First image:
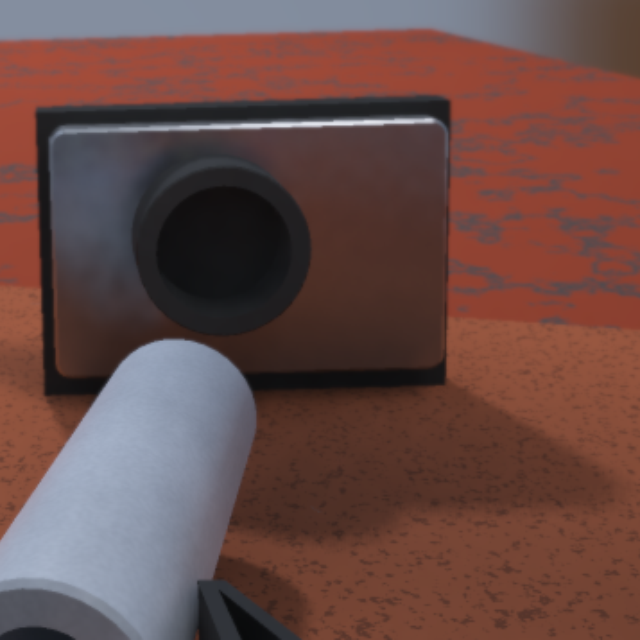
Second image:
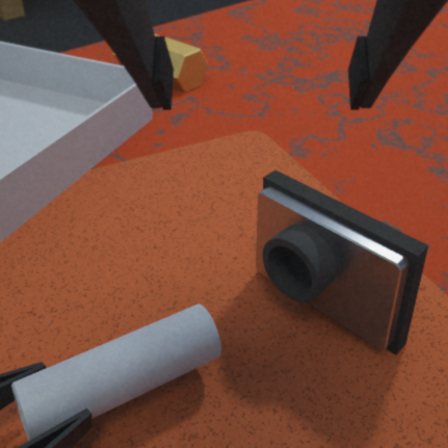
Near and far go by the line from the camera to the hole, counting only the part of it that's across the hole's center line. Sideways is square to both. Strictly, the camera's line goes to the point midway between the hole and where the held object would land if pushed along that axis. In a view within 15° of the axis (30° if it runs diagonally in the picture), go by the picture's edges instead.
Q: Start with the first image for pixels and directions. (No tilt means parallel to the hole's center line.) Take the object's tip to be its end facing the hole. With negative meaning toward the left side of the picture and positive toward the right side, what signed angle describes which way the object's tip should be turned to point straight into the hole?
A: -14°

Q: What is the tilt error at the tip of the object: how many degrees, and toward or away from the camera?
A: 6° away from the camera

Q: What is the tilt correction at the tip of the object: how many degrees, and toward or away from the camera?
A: 6° toward the camera

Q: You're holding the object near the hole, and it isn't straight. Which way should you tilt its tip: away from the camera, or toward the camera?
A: toward

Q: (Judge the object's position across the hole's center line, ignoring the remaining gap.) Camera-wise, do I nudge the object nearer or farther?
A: nearer

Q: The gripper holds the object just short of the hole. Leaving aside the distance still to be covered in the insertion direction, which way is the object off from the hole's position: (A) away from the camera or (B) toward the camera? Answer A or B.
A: A

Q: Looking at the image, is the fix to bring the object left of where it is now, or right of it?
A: The fix is to bring it right.
